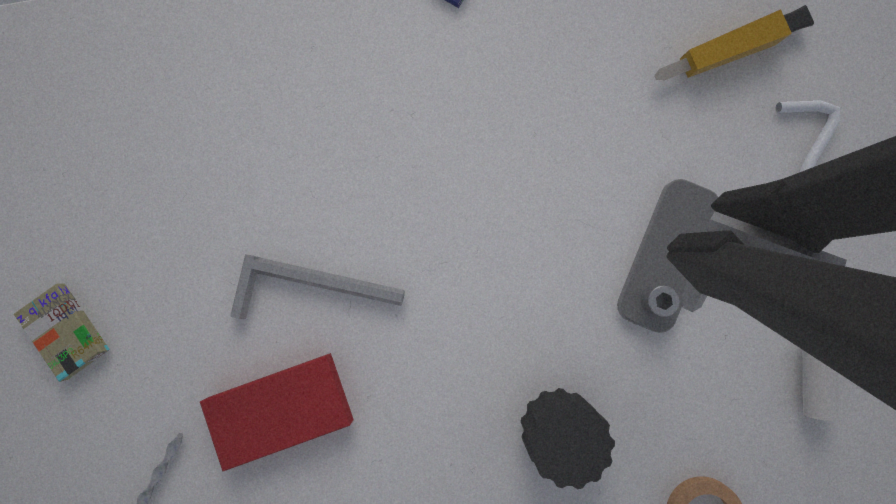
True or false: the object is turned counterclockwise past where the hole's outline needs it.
False
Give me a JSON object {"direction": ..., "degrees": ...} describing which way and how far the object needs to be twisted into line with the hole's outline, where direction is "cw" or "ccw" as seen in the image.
{"direction": "ccw", "degrees": 7}
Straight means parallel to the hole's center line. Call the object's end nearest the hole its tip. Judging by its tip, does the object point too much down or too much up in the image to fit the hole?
down
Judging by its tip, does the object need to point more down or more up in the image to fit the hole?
up
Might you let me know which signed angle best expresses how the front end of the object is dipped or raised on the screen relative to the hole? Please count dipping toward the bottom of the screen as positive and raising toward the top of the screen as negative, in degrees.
+15°
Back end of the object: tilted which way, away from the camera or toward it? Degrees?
Toward the camera, 20°
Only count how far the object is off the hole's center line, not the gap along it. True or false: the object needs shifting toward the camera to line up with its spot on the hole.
False
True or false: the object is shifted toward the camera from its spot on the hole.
True
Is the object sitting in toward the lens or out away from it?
in
